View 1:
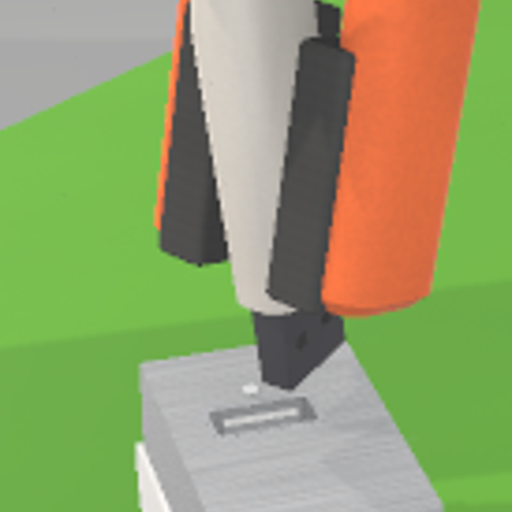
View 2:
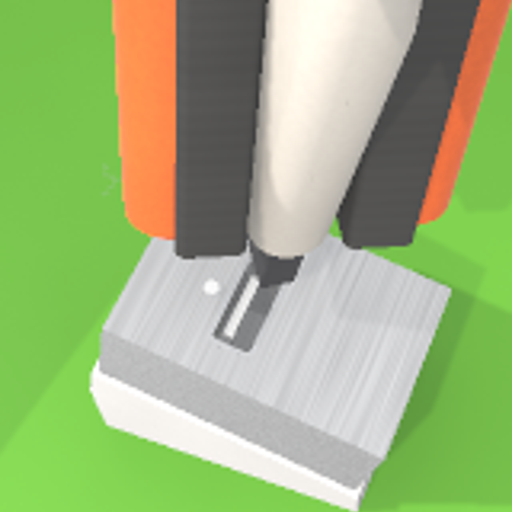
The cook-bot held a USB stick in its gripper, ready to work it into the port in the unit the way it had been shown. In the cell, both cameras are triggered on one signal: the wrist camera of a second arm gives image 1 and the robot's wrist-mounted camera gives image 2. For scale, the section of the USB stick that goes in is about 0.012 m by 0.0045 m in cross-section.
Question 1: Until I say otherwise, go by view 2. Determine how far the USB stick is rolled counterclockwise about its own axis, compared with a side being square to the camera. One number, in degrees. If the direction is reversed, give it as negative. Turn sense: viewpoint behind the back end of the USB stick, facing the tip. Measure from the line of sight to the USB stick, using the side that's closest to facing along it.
29
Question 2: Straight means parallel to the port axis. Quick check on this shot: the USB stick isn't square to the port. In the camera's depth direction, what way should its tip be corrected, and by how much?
Toward the camera, 8°
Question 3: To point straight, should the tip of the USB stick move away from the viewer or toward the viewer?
toward
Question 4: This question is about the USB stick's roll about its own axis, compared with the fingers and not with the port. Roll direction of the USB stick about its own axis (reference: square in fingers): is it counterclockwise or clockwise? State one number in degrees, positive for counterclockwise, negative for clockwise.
9
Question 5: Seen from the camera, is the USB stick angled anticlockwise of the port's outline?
Yes
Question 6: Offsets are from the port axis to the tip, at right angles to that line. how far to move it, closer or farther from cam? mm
closer, 5.9 mm
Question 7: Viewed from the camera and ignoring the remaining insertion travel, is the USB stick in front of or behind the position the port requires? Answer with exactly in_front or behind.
behind
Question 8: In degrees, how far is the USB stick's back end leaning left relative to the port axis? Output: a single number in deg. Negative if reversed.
1
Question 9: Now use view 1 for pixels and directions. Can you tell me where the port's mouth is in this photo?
(262, 415)
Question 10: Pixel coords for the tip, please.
(304, 362)
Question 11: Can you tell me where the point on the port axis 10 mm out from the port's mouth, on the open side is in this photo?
(262, 348)
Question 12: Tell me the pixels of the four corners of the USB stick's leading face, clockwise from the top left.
(261, 384), (317, 332), (346, 341), (292, 393)
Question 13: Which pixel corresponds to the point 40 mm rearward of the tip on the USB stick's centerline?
(261, 69)
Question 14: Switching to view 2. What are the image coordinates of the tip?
(265, 242)
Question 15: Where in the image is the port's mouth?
(249, 305)
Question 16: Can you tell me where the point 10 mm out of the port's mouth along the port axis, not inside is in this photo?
(264, 266)
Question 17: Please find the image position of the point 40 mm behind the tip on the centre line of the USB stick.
(326, 36)
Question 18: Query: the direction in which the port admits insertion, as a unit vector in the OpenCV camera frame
[-0.10, 0.35, 0.93]
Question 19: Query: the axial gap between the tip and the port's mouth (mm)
6.0 mm
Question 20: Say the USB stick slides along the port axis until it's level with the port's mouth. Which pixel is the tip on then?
(256, 266)
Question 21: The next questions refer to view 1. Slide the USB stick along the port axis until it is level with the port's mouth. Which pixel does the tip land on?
(304, 402)
